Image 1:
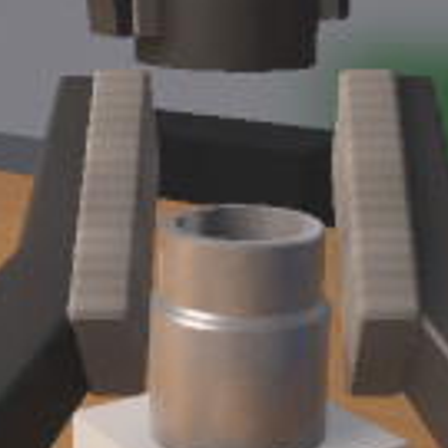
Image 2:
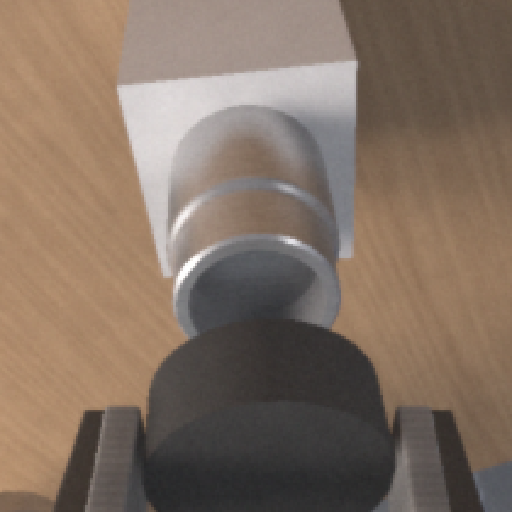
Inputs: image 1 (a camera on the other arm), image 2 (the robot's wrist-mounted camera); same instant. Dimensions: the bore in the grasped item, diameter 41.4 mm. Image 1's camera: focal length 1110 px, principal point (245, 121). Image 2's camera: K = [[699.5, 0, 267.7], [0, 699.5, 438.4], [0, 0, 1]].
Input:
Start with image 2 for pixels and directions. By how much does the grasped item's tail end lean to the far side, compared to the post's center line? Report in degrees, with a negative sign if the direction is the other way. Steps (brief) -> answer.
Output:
Leading end at (264, 403)
10 mm back along its center line: (267, 444)
If it were straight, that would be at (267, 444)
The difference has a component of 0.0 px to the near side
At about 3.24 px/mm, that's 0.0 / 3.24 = 0.0 mm
Its tail end leans asin(0.0 / 10) = 0° that way
=> 0
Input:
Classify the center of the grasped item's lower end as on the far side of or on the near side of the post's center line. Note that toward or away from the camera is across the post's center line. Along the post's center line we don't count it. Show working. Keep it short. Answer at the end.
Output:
Image 2: leading end at (264, 403), post at (257, 307)
Image 1: leading end at (225, 61), post at (243, 223)
Let g be the gap along the axis, d the offset away from image 2's camera, and s the offset to the right in image 2
s ≈ -0.1 mm
In image 2 it looks 18.6 mm out along the axis: 0.66 g + 0.75 d = 18.6
In image 1 it looks 40.0 mm out along the axis: 0.97 g - 0.2 d + 0.14 s = 40.0
Solving: g = 39.2 mm, d = -9.7 mm
=> near side
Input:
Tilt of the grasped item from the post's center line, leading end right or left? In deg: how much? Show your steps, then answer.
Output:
Leading end at (264, 403)
10 mm back along its center line: (267, 444)
If it were straight, that would be at (267, 444)
The difference has a component of 0.0 px right
At about 5.34 px/mm, that's 0.0 / 5.34 = 0.0 mm
Its tail end leans asin(0.0 / 10) = 0° that way
=> 0°
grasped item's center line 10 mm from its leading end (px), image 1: (226, 21)
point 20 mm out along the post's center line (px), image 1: (245, 143)
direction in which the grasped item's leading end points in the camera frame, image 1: [-0.03, 0.99, 0.15]
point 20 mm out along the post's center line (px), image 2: (262, 367)
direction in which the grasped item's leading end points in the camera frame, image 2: [-0.06, -0.79, 0.61]
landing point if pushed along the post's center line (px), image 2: (254, 274)
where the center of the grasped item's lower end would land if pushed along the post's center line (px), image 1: (221, 214)
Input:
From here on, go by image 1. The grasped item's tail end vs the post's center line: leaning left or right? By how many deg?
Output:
0°
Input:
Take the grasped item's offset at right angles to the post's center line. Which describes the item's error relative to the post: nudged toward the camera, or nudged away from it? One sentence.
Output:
It's nudged away from the camera.
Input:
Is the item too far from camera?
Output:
Yes
